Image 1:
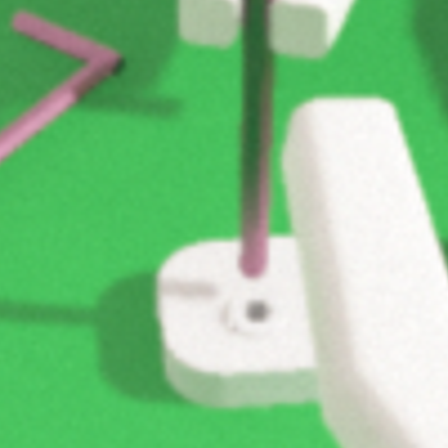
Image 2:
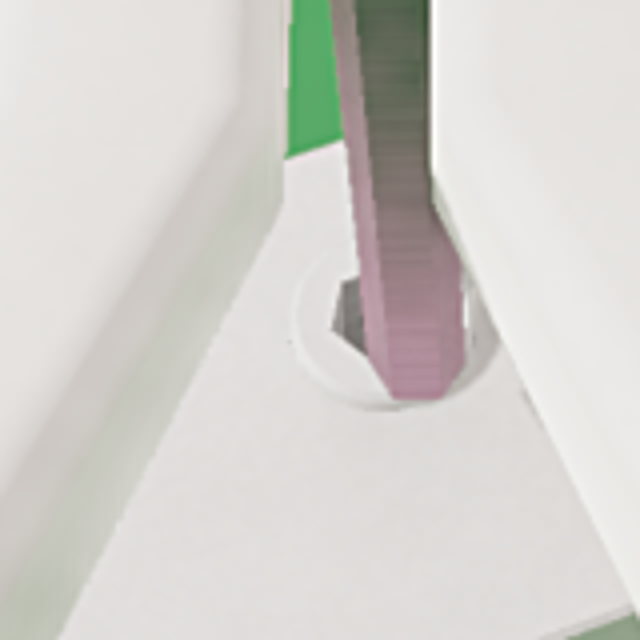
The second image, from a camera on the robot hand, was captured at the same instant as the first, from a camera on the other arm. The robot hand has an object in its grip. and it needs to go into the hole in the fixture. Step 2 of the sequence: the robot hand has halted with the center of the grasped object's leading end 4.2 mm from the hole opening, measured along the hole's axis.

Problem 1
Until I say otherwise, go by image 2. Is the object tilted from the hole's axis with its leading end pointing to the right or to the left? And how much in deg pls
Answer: right, 1 degree
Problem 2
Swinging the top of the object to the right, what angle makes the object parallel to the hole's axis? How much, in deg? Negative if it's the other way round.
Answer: +1
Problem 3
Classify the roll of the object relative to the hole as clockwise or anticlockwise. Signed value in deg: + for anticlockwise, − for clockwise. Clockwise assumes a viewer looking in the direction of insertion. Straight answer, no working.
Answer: -20
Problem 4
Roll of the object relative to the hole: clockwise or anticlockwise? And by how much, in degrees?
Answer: clockwise, 20 degrees
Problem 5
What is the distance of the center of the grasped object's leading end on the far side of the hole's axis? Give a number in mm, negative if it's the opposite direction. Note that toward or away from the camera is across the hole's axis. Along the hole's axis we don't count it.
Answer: -5.1
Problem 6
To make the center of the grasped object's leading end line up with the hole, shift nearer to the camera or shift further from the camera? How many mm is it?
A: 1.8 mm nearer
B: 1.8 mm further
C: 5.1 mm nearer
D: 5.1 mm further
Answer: D
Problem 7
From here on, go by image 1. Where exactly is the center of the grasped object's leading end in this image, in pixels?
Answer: (252, 271)
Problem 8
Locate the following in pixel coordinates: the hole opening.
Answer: (257, 311)
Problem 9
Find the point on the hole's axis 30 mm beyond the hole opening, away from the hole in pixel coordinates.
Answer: (258, 180)
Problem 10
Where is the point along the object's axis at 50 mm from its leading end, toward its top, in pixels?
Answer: (259, 37)
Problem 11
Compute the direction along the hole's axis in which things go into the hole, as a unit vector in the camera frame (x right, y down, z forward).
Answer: [0.11, 0.73, 0.68]
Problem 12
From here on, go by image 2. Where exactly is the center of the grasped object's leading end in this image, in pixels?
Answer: (417, 363)
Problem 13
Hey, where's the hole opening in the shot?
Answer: (382, 313)
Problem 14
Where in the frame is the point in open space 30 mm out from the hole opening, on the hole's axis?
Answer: (363, 15)
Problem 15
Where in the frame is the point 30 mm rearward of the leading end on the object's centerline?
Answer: (392, 54)
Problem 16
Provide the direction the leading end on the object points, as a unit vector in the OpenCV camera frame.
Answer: [0.02, 0.60, 0.80]
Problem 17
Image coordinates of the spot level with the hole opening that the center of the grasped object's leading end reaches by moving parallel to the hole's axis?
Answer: (419, 399)
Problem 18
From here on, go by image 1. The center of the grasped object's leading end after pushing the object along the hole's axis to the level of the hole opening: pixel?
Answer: (252, 288)
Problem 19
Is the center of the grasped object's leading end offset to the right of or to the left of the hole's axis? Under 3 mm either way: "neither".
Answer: neither
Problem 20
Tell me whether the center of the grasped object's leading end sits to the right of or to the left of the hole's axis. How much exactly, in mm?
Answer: left, 0.8 mm
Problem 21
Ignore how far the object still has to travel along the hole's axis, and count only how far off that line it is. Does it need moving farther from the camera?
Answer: No.
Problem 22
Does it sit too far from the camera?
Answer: Yes.
